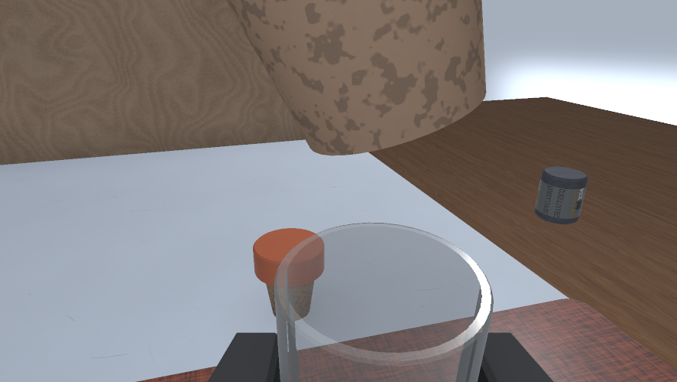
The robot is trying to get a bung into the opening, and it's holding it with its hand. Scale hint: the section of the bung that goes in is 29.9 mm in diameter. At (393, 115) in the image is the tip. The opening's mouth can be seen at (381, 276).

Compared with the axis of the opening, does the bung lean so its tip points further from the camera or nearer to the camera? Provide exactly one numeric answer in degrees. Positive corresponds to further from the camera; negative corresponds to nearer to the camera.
0

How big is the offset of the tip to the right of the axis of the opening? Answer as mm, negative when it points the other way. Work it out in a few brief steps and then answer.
Tip at (393, 115), opening at (381, 276)
Gap along the axis ≈ 26.0 mm
Pushed straight in, it lands at (381, 276)
Its miss has a component of 0.2 px to the right
Scale that way ≈ 6.41 px/mm
Offset = 0.2 / 6.41 = 0.0 mm
Answer: 0.0

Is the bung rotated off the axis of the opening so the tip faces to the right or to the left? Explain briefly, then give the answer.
Tip at (393, 115)
10 mm back along its center line: (370, 38)
If it were straight, that would be at (398, 34)
The difference has a component of 28.1 px to the left
At about 8.29 px/mm, that's 28.1 / 8.29 = 3.4 mm
Its back end leans asin(3.4 / 10) = 20° that way, so its tip points to the right
Answer: right
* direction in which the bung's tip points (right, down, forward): [0.33, 0.87, 0.37]
